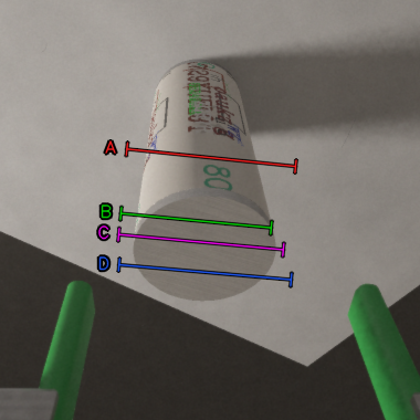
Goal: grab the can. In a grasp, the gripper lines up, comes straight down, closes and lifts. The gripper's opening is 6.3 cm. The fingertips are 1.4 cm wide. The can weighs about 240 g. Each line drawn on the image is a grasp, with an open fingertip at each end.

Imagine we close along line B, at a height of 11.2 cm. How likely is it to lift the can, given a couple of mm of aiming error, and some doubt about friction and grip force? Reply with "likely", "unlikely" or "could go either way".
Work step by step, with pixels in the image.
Open fingertips: (120, 213) and (271, 227)
Way in: clear.
The fingers overlap it by 2.2 cm from their tips.
Width at the pads: 5.2 cm
Once gripped, the pads press on it head-on.
Weight: about 240 g
Center of mass: (199, 157), 0.3 cm horizontally from the middle of where it's gripped
The pads can hold that.
Answer: likely
